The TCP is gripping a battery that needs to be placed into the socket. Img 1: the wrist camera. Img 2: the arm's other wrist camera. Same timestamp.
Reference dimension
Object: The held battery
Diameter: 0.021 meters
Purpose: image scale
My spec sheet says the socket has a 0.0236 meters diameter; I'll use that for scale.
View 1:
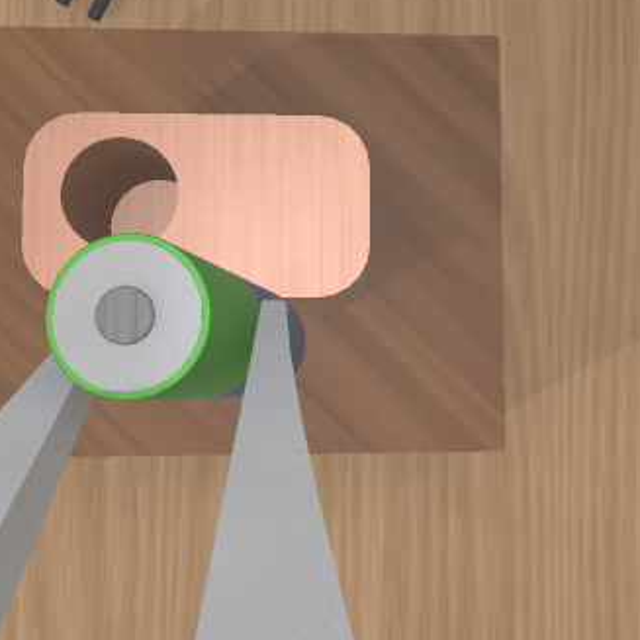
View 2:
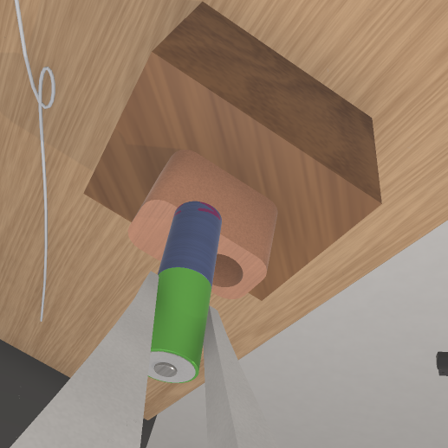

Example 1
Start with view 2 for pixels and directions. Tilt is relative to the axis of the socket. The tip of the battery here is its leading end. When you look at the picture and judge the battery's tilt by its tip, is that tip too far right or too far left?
The tip is too far left.
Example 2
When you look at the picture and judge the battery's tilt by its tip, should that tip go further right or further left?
The tip should go further right.
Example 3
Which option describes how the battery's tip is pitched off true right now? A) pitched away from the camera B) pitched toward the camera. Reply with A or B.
B
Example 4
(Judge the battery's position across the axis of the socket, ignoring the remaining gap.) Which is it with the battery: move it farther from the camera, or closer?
Move it farther from the camera, 38 mm.
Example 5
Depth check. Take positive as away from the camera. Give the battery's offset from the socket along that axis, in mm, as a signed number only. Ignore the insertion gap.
-38
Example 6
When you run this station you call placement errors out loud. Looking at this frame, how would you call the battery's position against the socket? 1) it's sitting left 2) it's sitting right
1
